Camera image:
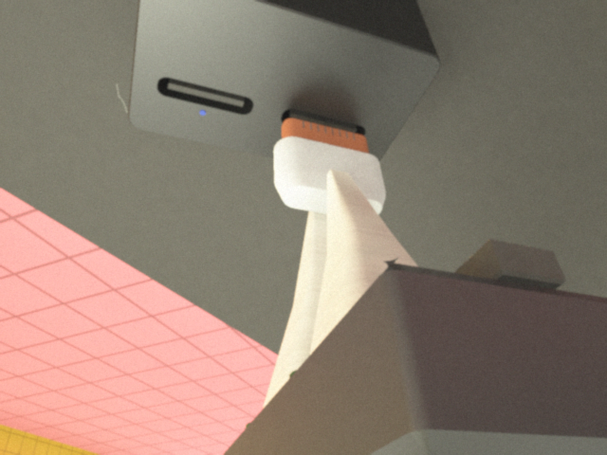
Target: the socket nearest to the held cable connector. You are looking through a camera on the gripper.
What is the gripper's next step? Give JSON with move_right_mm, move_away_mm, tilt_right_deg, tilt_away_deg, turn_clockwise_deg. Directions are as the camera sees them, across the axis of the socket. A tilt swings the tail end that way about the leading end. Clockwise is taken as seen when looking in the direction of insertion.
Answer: {"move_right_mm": 0.1, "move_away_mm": 0.2, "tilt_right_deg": 0, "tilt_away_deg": 0, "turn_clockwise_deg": 0}
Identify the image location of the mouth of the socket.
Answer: (324,125)
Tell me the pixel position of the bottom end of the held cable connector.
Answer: (324,134)
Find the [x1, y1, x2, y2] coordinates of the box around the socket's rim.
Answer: [280, 108, 365, 141]
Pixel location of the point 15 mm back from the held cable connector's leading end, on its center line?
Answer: (328,164)
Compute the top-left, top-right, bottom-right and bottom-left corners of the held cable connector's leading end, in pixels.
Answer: (285,116), (368,136), (360,150), (279,131)
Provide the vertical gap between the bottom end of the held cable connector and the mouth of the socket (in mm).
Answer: 4.6 mm
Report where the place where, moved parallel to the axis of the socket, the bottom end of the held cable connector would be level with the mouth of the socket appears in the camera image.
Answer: (323,125)
